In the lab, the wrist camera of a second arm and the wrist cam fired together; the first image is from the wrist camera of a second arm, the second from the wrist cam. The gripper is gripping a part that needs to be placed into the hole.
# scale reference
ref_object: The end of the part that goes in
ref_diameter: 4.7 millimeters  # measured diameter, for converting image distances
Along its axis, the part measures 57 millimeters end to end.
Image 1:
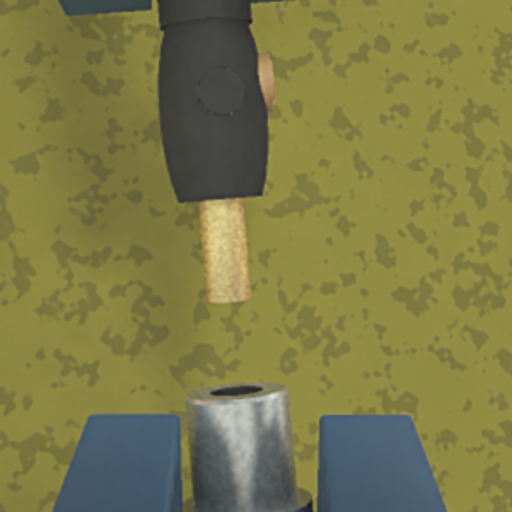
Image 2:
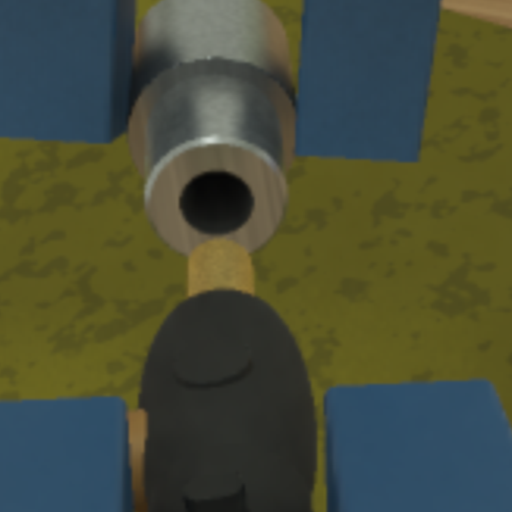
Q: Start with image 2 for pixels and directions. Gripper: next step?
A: It's lined up and straight, so guide it straight in.
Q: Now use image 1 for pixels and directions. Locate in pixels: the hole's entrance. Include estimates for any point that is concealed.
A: [236, 390]
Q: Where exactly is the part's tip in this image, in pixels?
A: [229, 300]
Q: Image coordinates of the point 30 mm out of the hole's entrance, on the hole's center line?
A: [212, 103]
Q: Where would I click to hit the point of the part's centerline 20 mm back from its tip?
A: [213, 109]
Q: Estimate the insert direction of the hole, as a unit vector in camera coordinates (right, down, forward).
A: [0.08, 1.00, 0.01]
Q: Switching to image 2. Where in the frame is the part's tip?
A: [219, 265]
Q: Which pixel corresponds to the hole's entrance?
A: [216, 203]
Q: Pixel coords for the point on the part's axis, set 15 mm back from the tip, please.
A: [224, 382]
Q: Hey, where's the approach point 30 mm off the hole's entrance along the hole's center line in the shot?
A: [226, 432]
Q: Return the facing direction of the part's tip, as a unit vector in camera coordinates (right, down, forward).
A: [-0.02, -0.39, 0.92]
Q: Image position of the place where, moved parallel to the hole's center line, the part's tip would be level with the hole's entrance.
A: [216, 203]
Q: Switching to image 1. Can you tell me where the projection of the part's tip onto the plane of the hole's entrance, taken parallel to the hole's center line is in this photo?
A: [236, 390]
